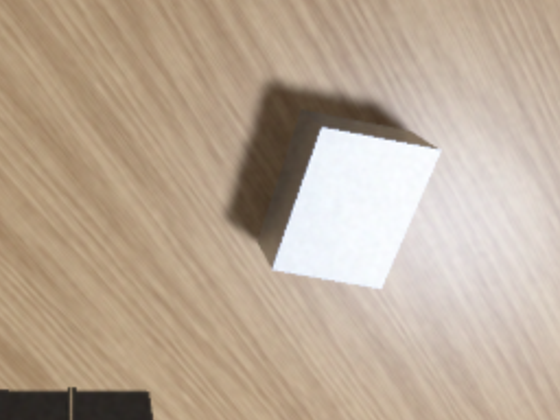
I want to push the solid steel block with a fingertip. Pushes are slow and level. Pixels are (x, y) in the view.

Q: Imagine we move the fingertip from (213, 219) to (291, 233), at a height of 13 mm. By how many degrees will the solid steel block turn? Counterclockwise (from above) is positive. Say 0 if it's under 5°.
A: 23
